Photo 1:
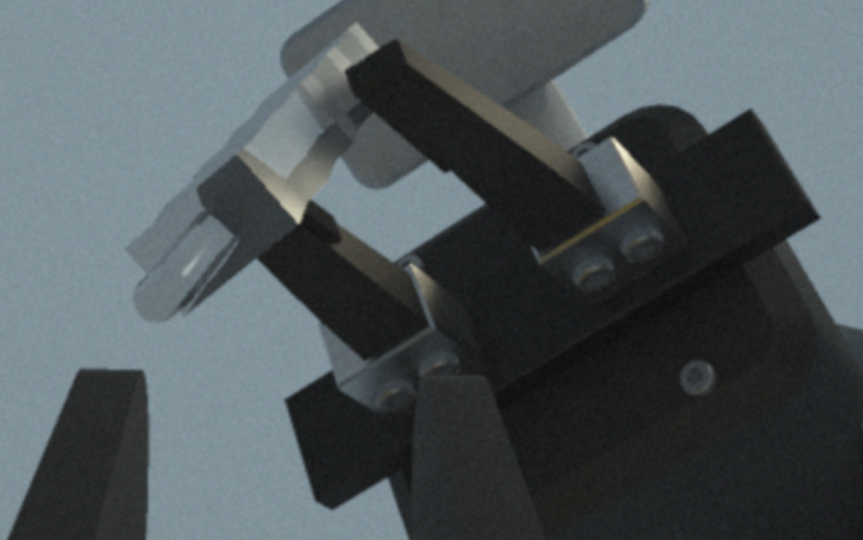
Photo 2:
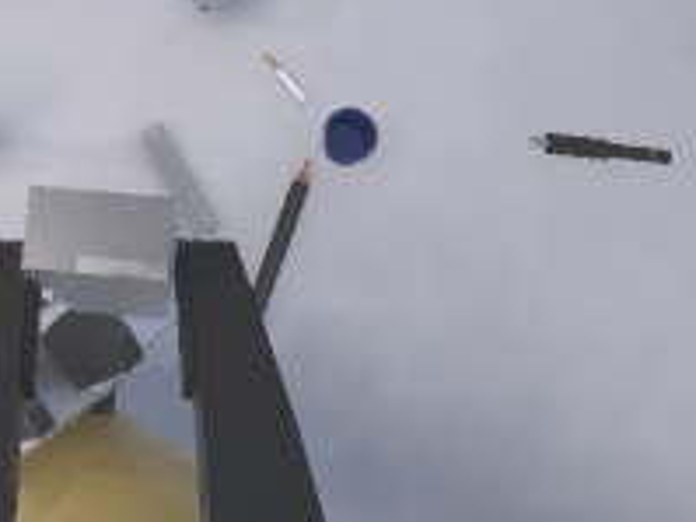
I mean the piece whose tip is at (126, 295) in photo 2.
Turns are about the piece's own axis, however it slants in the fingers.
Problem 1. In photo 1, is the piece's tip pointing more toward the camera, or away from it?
Toward

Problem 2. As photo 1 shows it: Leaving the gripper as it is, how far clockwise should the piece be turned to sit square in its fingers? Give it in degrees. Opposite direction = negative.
6
